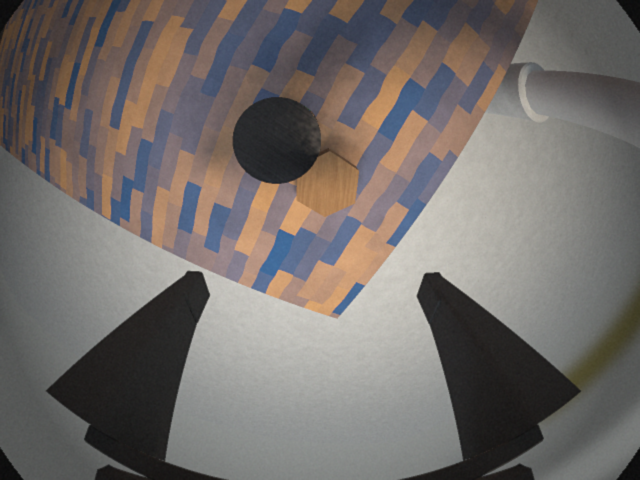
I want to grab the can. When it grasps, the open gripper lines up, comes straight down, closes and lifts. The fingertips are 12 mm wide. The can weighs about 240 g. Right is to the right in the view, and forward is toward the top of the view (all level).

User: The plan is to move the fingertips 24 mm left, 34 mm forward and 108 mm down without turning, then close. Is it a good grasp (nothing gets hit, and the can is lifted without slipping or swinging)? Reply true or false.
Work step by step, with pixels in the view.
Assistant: Open fingertips: (223, 159) and (344, 157)
Their height above the table: 91 mm
Way in: clear.
The fingers overlap it by 43 mm from their tips.
Width at the pads: 48 mm
Once gripped, the pads press on it about 15° from head-on.
Weight: about 240 g
Center of mass: (288, 132), 18 mm horizontally from the middle of where it's gripped
The pads can hold that.
Answer: true

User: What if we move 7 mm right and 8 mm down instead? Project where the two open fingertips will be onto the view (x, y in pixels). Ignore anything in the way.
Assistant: (225, 273) and (426, 273)

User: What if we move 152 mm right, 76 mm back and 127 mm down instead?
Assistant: (409, 257) and (476, 255)

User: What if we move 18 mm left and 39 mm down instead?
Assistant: (204, 239) and (366, 241)

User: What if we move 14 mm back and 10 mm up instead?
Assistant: (208, 321) and (418, 322)

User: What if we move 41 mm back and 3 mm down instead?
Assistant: (230, 335) and (399, 335)

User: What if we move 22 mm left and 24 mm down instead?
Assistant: (188, 254) and (364, 256)
